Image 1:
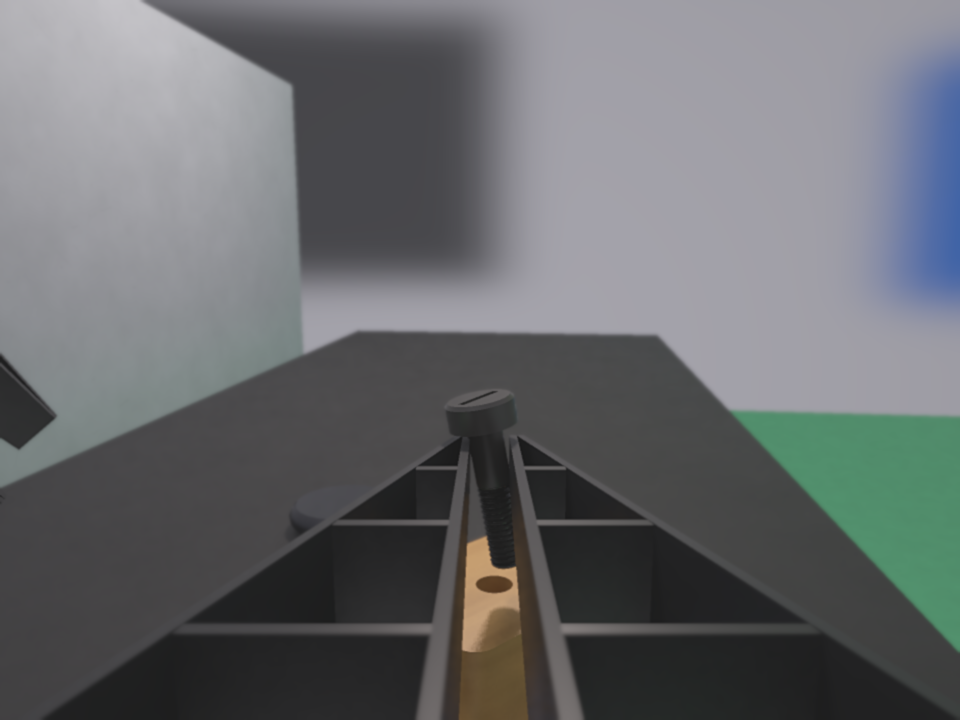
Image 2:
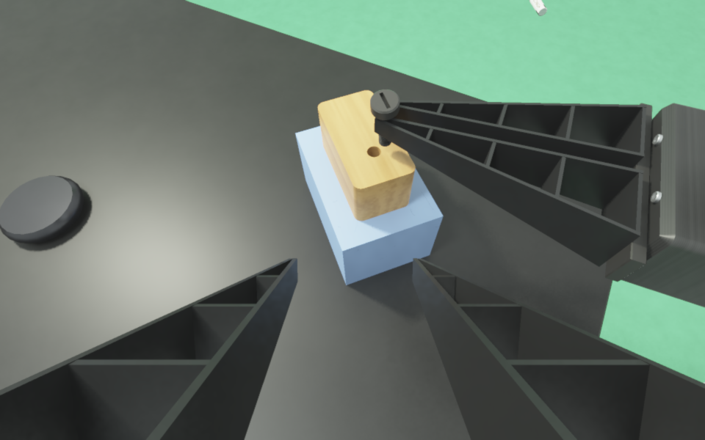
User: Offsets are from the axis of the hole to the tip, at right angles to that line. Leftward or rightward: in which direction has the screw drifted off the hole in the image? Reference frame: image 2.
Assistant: Rightward

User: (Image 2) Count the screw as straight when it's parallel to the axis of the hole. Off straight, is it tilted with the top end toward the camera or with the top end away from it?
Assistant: Top toward

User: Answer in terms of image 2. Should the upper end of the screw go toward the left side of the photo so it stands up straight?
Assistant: No

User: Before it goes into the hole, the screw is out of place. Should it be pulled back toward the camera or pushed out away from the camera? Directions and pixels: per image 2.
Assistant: Pulled back

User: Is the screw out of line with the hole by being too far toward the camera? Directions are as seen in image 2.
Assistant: No
